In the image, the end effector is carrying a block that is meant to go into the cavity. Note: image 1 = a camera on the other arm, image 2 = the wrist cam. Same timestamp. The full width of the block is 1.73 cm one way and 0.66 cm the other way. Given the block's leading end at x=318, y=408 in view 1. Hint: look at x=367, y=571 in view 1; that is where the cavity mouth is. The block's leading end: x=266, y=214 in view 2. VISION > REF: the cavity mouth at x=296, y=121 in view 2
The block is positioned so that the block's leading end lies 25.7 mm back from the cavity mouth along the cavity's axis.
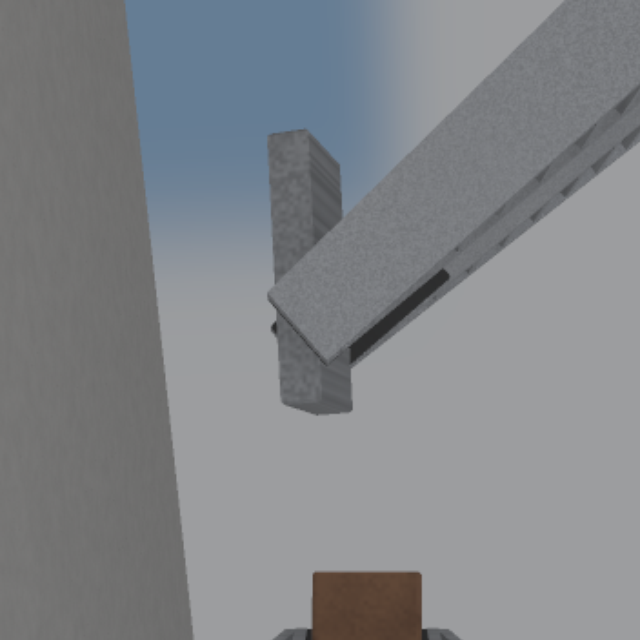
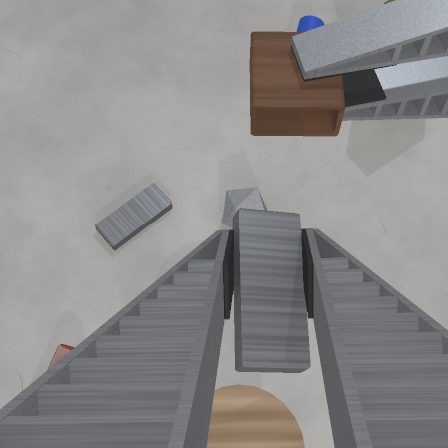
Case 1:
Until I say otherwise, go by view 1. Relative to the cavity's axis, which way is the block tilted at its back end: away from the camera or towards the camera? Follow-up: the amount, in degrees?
towards, 1.1 deg
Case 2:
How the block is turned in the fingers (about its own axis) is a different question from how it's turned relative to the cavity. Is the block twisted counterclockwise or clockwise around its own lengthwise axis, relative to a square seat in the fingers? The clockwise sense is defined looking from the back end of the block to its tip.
clockwise
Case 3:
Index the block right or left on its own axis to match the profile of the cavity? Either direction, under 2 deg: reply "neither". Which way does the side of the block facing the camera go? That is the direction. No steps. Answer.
right
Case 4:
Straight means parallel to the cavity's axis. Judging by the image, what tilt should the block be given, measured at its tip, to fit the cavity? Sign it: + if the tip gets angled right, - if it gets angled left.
-3.1°
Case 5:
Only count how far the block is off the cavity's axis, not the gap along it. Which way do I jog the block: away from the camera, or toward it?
toward
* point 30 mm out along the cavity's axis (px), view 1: x=367, y=372
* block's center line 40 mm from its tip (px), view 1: x=305, y=157
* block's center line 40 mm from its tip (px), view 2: x=272, y=363
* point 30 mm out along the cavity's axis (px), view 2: x=302, y=215
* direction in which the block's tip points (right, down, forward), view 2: [-0.03, -0.88, 0.48]
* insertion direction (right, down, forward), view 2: [-0.02, -0.85, 0.52]
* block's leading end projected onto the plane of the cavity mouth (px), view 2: x=264, y=136
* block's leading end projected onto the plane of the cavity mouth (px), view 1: x=318, y=571
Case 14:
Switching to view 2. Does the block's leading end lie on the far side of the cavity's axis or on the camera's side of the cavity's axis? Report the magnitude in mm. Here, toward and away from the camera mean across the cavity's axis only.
far side, 6.9 mm
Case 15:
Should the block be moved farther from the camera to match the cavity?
No
